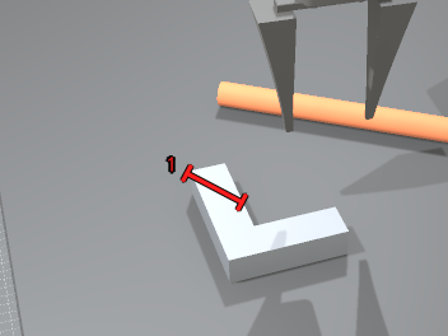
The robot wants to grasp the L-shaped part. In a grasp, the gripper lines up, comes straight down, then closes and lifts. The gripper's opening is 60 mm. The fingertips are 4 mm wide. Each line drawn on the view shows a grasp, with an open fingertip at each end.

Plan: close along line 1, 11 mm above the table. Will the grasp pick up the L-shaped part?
No
